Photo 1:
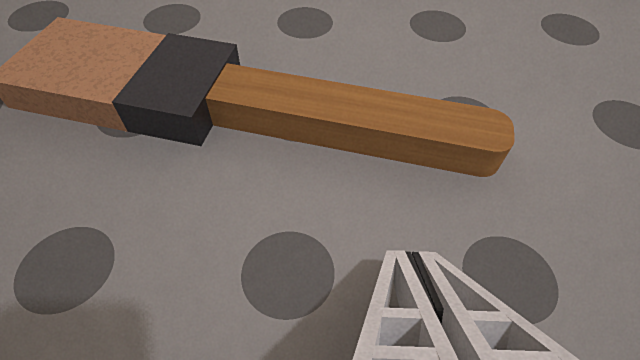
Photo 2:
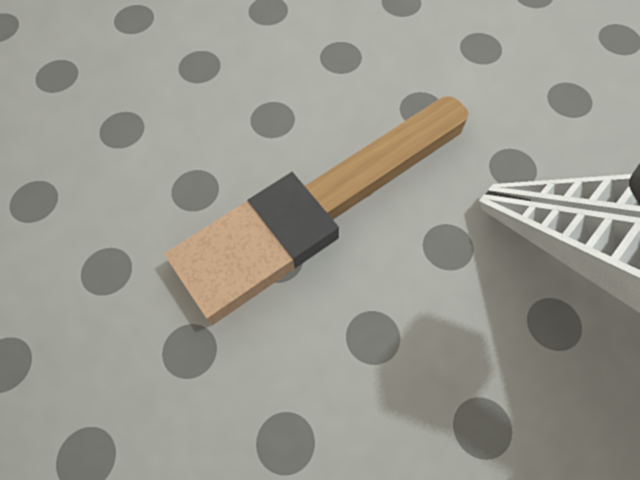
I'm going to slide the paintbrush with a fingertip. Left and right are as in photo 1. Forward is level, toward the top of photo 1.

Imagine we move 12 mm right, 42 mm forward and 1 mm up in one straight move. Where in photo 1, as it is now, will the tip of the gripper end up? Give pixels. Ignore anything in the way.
(431, 133)

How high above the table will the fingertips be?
9 mm

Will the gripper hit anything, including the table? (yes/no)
yes
